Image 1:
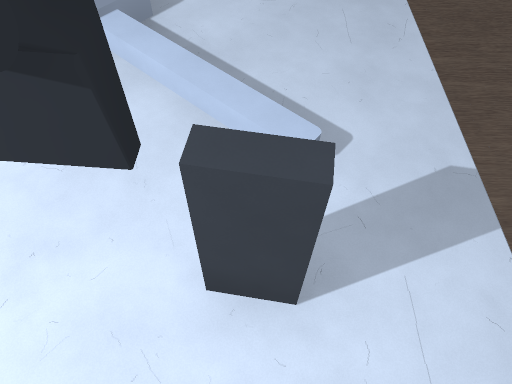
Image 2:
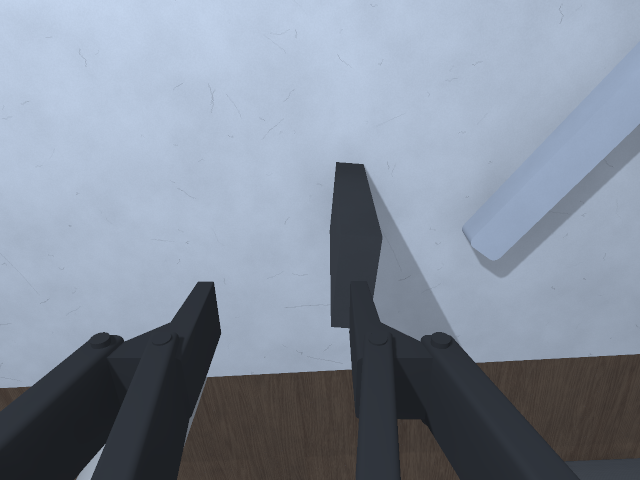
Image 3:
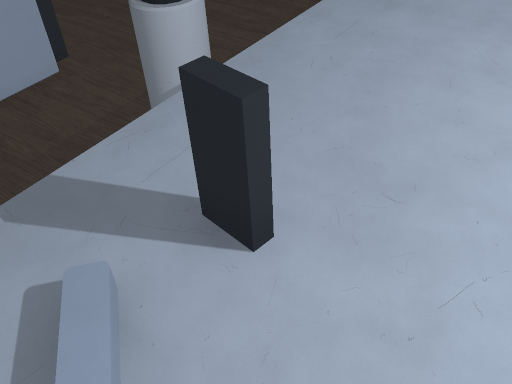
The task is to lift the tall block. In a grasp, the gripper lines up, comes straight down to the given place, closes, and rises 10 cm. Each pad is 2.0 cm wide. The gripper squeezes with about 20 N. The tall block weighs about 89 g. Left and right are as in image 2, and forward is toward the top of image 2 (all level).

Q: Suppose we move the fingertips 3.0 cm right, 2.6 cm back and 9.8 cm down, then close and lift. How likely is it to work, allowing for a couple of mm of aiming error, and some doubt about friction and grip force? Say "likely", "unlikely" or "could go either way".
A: likely
